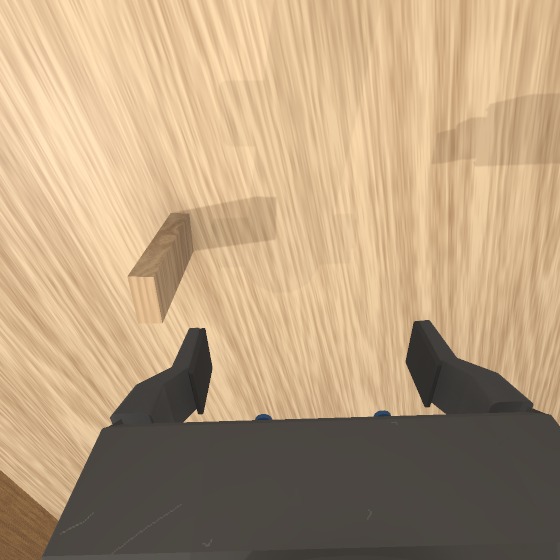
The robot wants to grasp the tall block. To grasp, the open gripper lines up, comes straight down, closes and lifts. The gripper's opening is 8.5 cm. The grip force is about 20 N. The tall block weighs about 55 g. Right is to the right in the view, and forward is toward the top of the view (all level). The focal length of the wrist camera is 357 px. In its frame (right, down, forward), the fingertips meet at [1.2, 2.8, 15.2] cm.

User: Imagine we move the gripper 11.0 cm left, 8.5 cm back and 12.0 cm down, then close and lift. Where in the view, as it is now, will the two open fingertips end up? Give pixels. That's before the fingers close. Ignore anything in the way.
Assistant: [110, 326] and [212, 322]

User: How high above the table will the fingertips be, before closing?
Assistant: 10.0 cm

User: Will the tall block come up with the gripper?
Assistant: No.

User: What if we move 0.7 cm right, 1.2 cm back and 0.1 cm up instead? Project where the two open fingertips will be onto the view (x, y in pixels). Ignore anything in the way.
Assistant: [226, 370] and [419, 364]

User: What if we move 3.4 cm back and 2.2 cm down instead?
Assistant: [222, 367] and [383, 362]
